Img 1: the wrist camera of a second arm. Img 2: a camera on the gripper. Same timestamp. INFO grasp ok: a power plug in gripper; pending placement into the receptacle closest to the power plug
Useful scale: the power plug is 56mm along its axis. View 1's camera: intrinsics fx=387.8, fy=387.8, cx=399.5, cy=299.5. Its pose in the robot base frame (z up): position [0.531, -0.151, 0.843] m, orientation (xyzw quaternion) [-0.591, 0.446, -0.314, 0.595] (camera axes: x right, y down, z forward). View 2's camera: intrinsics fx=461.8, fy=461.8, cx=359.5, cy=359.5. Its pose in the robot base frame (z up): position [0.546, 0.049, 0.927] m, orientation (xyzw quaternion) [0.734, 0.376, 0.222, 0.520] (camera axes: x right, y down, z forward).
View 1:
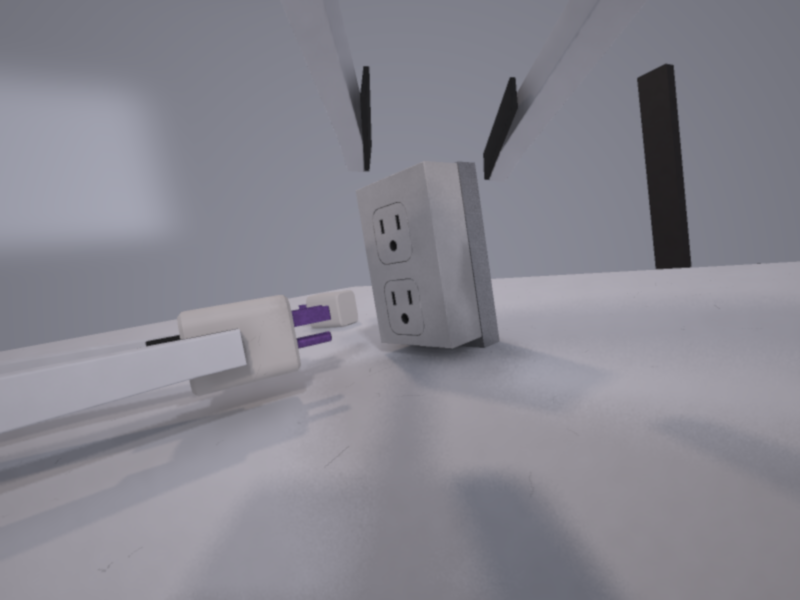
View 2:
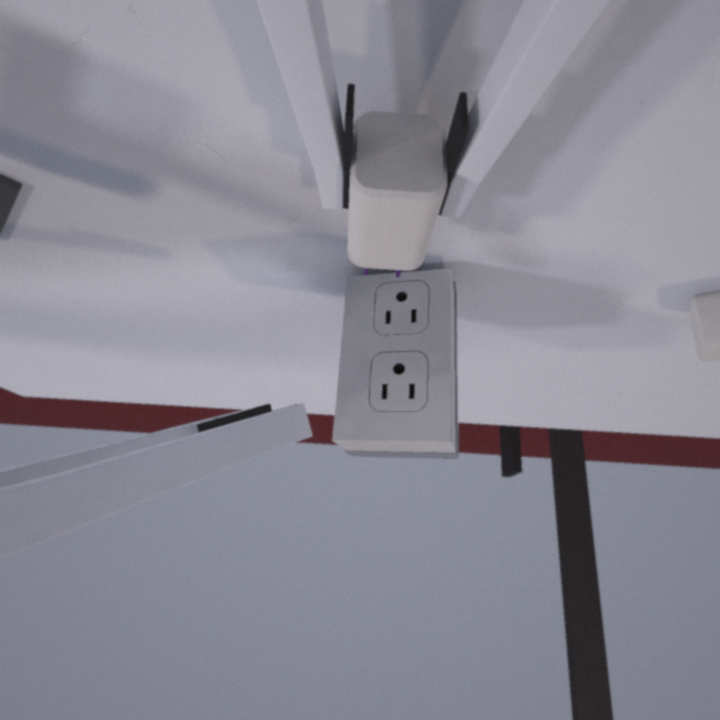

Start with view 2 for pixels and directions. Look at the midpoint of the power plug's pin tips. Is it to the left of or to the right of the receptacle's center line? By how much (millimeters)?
0.6 mm left
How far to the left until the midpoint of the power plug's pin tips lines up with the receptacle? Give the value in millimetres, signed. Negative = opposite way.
-0.6
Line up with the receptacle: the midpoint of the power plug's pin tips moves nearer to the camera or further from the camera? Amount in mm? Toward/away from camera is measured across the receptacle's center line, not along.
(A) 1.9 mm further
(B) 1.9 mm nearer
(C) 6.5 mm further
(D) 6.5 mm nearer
A
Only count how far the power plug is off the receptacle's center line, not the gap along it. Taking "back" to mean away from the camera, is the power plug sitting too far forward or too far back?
too far forward
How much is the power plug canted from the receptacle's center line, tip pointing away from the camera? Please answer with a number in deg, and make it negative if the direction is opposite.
6
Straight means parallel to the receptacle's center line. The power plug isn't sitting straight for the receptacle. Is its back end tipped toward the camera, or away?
Toward
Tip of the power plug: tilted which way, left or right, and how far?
16° to the left
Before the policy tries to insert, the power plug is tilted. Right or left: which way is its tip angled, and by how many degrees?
Left, 16 degrees
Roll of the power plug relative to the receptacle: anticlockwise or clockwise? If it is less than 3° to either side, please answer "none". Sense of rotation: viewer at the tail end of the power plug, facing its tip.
none
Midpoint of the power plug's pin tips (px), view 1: (328, 323)
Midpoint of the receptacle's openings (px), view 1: (403, 307)
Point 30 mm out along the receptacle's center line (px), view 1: (357, 319)
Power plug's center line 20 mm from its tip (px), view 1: (282, 332)
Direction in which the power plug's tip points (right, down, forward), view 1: [0.90, -0.18, 0.40]
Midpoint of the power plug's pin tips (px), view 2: (382, 259)
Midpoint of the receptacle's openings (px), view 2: (401, 307)
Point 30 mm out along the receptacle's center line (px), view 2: (389, 275)
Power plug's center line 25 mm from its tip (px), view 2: (388, 219)
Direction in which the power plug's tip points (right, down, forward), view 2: [-0.05, 0.35, 0.93]
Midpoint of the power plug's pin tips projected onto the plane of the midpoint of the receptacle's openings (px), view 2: (401, 310)
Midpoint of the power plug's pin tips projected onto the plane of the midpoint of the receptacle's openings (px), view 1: (402, 303)
